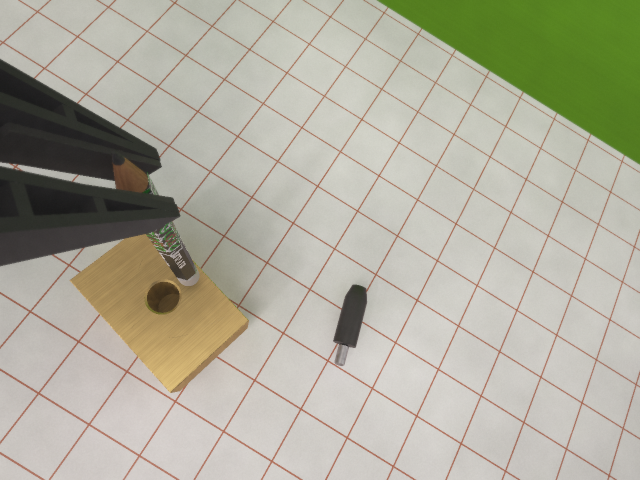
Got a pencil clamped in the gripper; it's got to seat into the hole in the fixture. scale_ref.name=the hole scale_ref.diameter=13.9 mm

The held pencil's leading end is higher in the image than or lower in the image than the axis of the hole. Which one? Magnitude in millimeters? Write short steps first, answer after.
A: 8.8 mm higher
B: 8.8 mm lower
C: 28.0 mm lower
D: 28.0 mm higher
Leading end at (189, 276), hole at (163, 296)
Gap along the axis ≈ 3.3 mm
Pushed straight in, it lands at (189, 278)
Its miss has a component of 19.5 px toward the top of the picture
Scale that way ≈ 2.21 px/mm
Offset = 19.5 / 2.21 = 8.8 mm
=> A

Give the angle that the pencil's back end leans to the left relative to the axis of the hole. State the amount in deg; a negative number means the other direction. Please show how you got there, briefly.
Leading end at (189, 276)
50 mm back along its center line: (166, 239)
If it were straight, that would be at (174, 245)
The difference has a component of 8.5 px to the left
At about 3.06 px/mm, that's 8.5 / 3.06 = 2.8 mm
Its back end leans asin(2.8 / 50) = 3° that way, so its leading end points to the right
=> 3

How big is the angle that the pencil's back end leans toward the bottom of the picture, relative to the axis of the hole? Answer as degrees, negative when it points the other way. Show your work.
Leading end at (189, 276)
50 mm back along its center line: (166, 239)
If it were straight, that would be at (174, 245)
The difference has a component of 5.6 px toward the top of the picture
At about 2.82 px/mm, that's 5.6 / 2.82 = 2.0 mm
Its back end leans asin(2.0 / 50) = 2° that way, so its leading end points toward the bottom of the picture
=> -2

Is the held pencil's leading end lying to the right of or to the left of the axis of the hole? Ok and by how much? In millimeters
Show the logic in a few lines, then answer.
Leading end at (189, 276), hole at (163, 296)
Gap along the axis ≈ 3.3 mm
Pushed straight in, it lands at (189, 278)
Its miss has a component of 25.1 px to the right
Scale that way ≈ 2.32 px/mm
Offset = 25.1 / 2.32 = 10.8 mm
=> 10.8 mm right

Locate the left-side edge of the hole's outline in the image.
(146, 296)

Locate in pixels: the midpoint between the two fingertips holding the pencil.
(153, 190)

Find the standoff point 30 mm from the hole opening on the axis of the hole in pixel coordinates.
(150, 283)

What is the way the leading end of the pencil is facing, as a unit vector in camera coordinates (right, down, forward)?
[-0.12, 0.32, 0.94]

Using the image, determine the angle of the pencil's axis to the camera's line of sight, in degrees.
17

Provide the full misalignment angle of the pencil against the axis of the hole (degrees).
4
